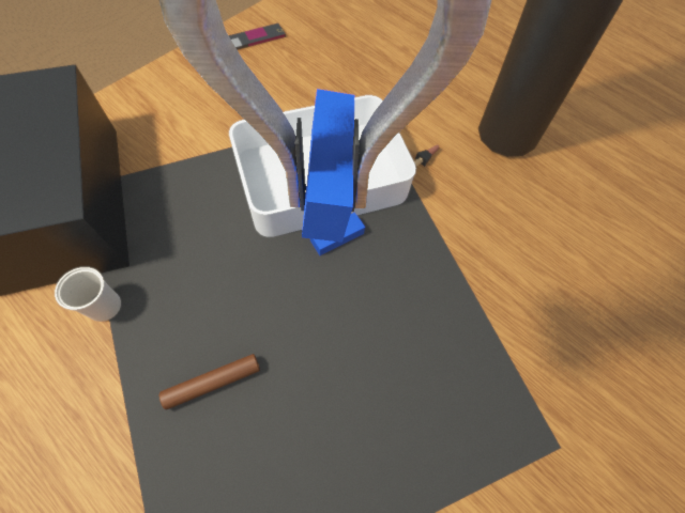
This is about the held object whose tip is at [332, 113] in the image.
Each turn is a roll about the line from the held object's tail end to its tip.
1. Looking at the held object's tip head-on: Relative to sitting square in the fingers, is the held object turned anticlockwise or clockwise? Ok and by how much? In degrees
anticlockwise, 8 deg
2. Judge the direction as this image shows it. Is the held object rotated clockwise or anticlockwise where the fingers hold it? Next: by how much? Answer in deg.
clockwise, 8 deg
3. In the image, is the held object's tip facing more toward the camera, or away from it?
away
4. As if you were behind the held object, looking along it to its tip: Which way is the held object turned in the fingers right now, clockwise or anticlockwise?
clockwise
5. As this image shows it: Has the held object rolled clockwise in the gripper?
yes
